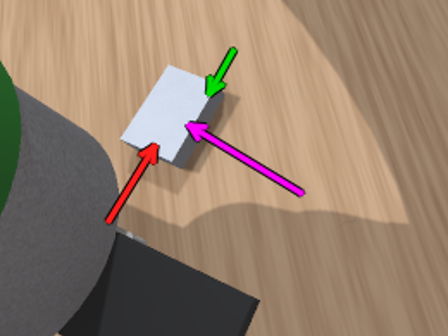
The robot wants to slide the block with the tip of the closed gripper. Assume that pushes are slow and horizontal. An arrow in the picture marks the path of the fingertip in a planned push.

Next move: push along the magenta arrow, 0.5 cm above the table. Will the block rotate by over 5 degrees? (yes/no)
no
